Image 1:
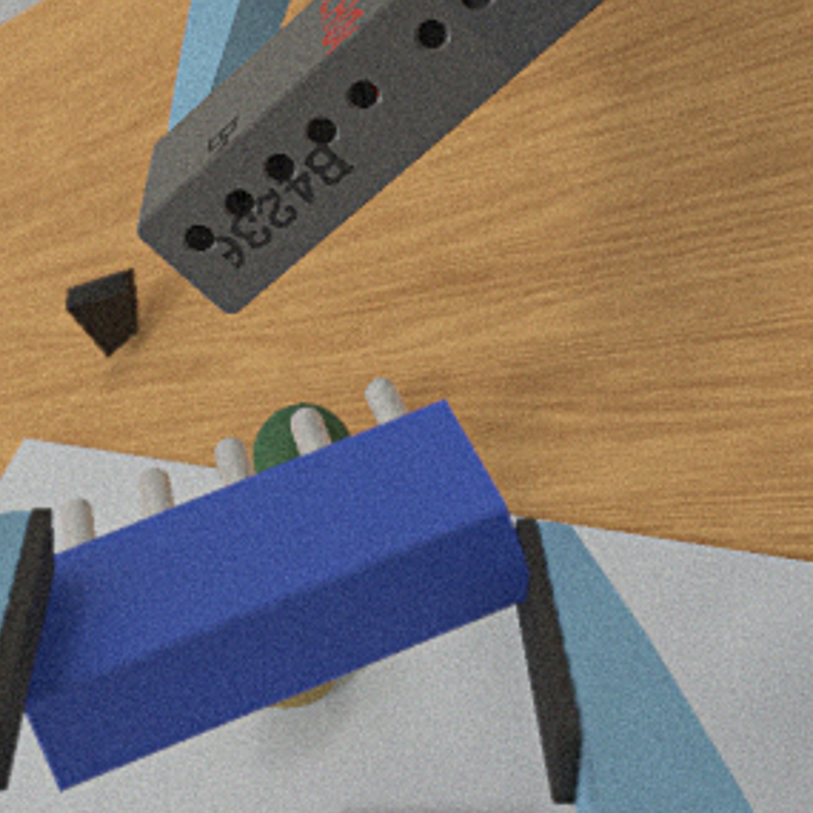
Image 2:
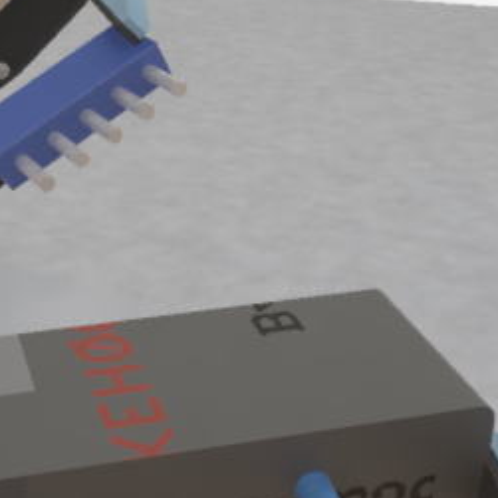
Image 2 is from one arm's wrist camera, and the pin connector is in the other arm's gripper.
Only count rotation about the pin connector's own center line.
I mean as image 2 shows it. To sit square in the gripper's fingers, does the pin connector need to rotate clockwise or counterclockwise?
counterclockwise
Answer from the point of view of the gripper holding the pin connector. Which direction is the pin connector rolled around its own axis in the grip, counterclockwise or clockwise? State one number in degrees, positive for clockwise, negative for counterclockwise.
-19
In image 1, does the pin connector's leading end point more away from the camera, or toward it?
away
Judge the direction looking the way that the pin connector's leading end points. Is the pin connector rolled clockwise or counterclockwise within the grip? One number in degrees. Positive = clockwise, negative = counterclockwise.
-19
